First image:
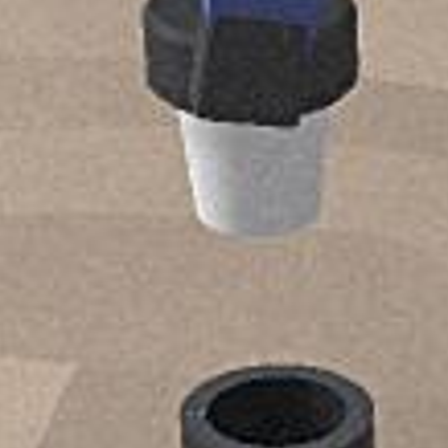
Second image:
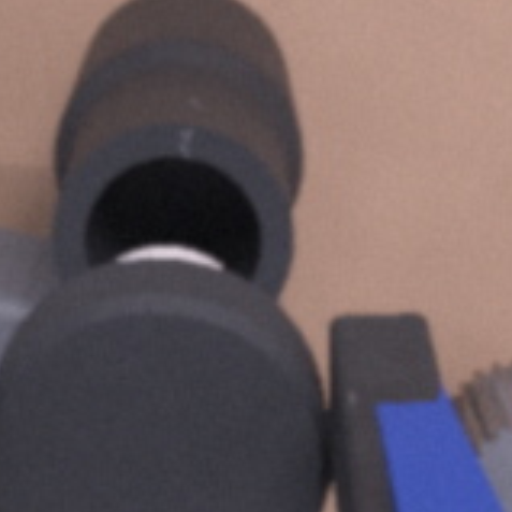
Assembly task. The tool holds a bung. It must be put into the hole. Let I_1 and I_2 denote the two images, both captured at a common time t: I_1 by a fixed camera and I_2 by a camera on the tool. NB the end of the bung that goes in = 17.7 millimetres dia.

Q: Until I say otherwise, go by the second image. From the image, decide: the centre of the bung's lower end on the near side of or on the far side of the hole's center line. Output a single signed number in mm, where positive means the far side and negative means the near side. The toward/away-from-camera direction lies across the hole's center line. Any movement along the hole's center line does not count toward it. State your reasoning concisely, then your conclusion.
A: The second image: leading end at (165, 331), hole at (173, 242)
The first image: leading end at (259, 209), hole at (277, 411)
Let g be the gap along the axis, d the offset away from the second image's camera, and s the offset to the right in the second image
s ≈ -0.1 mm
In the second image it looks 7.6 mm out along the axis: 0.3 g + 0.95 d = 7.6
In the first image it looks 24.5 mm out along the axis: 0.87 g + 0.01 d + 0.5 s = 24.5
Solving: g = 28.2 mm, d = -0.9 mm
Answer: -0.9
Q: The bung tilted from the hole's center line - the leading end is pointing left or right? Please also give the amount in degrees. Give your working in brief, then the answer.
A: Leading end at (165, 331)
20 mm back along its center line: (157, 429)
If it were straight, that would be at (157, 429)
The difference has a component of 0.0 px right
At about 13.82 px/mm, that's 0.0 / 13.82 = 0.0 mm
Its back end leans asin(0.0 / 20) = 0° that way
Answer: 0 degrees
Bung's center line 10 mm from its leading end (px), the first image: (255, 133)
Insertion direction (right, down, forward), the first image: [-0.03, 0.82, 0.57]
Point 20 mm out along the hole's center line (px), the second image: (168, 309)
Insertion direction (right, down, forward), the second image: [-0.02, -0.31, 0.95]
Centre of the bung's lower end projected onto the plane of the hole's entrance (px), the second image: (172, 231)
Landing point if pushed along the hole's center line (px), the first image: (268, 412)
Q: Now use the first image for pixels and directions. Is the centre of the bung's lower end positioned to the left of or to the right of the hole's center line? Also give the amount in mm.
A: Left, 1.1 mm
